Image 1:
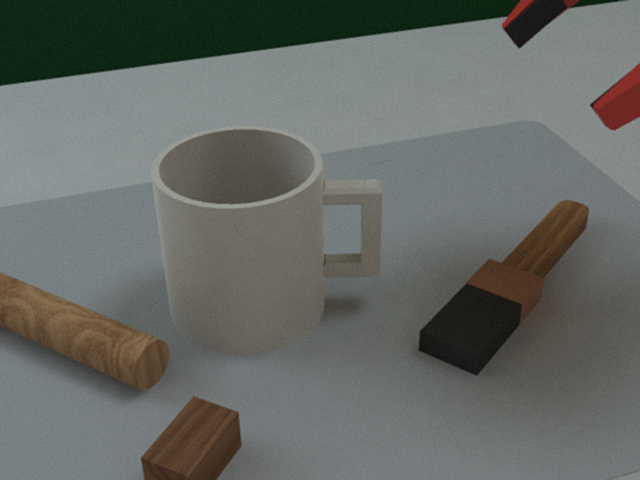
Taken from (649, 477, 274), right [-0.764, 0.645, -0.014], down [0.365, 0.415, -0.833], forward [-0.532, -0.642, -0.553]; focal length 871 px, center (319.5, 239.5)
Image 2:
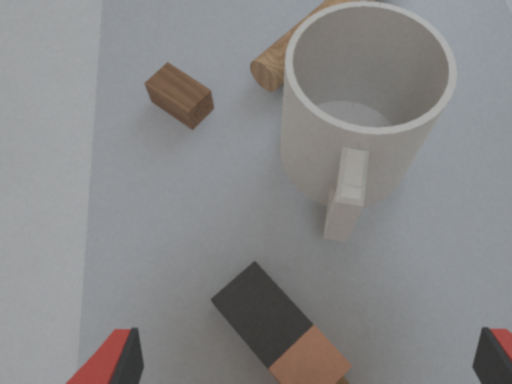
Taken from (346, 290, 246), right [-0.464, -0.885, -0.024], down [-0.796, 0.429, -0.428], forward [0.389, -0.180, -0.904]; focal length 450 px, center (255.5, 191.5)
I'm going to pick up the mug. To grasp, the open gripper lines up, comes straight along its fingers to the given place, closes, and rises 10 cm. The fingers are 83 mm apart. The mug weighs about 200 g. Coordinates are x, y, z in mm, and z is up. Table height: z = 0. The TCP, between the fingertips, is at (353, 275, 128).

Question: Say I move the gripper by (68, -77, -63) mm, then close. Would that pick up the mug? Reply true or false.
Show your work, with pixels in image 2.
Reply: Open fingertips: (277, 147) and (456, 145)
Their height above the table: 65 mm
Way in: clear.
The fingers overlap it by 15 mm from their tips.
Width at the pads: 11 mm
Once gripped, the pads press on it head-on.
Weight: about 200 g
Center of mass: (351, 129)
The pads can hold that.
Answer: true

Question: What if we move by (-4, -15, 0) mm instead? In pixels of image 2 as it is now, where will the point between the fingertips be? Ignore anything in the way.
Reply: (367, 332)

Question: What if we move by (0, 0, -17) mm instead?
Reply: (302, 353)

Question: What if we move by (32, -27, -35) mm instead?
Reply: (320, 239)

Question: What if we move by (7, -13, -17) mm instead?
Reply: (329, 307)

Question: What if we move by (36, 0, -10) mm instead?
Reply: (243, 238)

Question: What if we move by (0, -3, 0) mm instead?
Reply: (316, 341)
